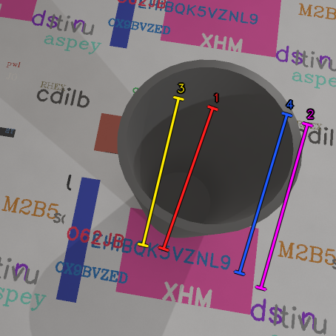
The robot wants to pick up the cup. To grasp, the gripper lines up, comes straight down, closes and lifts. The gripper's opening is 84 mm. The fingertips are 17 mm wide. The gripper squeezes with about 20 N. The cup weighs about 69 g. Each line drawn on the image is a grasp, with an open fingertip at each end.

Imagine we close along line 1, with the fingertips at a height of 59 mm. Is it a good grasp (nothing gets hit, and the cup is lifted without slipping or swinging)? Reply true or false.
true
